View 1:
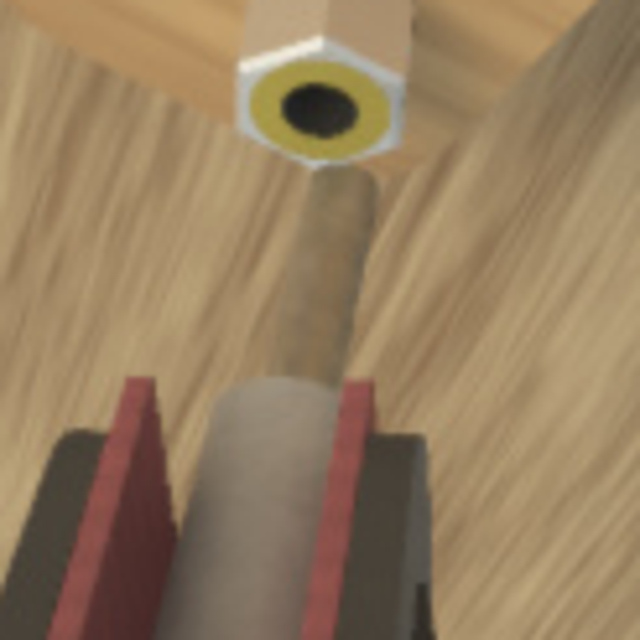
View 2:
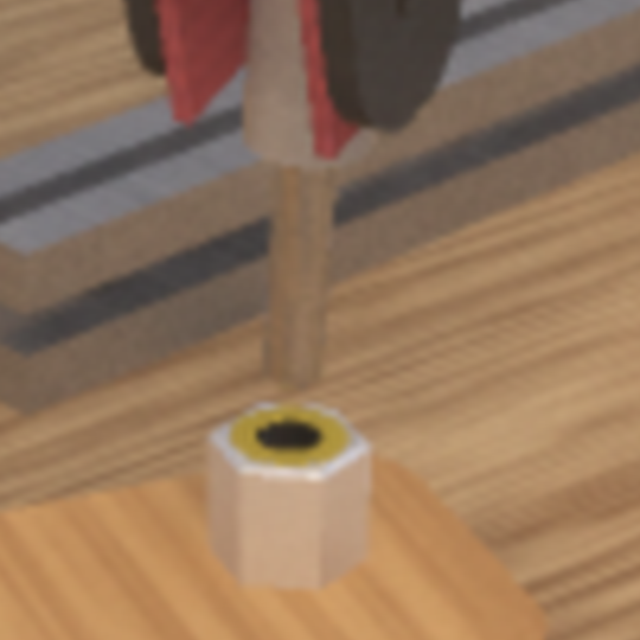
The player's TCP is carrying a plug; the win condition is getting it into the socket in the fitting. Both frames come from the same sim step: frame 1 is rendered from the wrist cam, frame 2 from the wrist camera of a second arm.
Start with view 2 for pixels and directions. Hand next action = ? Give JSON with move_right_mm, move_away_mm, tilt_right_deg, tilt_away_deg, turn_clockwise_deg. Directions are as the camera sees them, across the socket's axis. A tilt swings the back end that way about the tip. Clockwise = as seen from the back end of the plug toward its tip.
{"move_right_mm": -0.1, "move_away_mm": -3.2, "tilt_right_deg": -2, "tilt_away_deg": 3, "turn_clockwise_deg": 0}
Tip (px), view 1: (346, 180)
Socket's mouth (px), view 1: (320, 110)
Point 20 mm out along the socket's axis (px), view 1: (281, 391)
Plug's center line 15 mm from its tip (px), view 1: (301, 384)
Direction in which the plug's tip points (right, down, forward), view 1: [0.08, -0.71, 0.70]
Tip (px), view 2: (292, 377)
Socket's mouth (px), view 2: (289, 436)
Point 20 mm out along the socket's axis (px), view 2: (294, 160)
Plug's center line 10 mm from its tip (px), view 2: (300, 245)
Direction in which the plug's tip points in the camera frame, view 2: [-0.02, 0.87, 0.49]
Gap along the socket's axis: 3 mm
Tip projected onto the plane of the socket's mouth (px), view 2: (291, 413)
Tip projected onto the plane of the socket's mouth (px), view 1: (350, 146)
